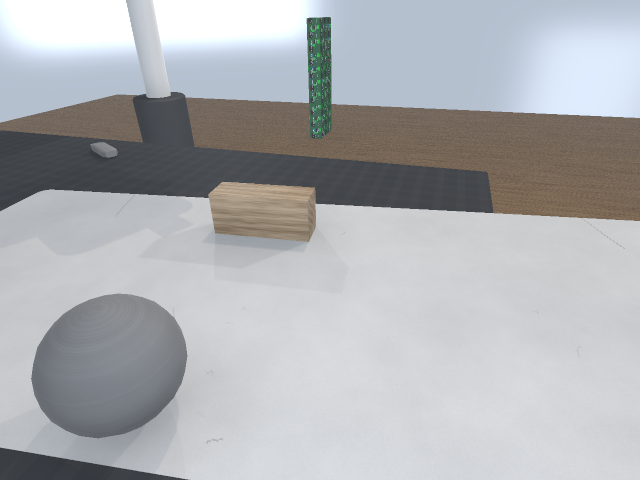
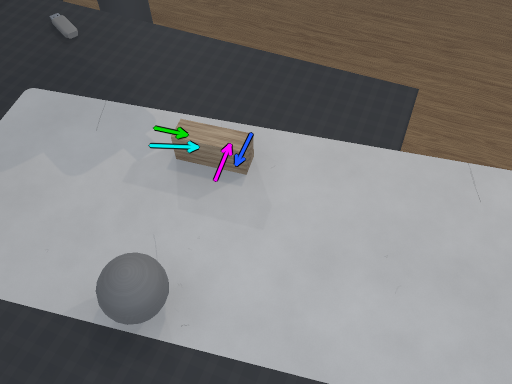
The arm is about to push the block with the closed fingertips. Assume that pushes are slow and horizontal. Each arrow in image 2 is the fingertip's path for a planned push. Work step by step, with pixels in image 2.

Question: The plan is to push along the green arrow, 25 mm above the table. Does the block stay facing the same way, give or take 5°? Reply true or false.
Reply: Center of mass: [213, 146]
Path: [155, 128] to [186, 134]
The line of the push goes through the center of mass.
That leaves almost no lever to turn it.
Answer: true
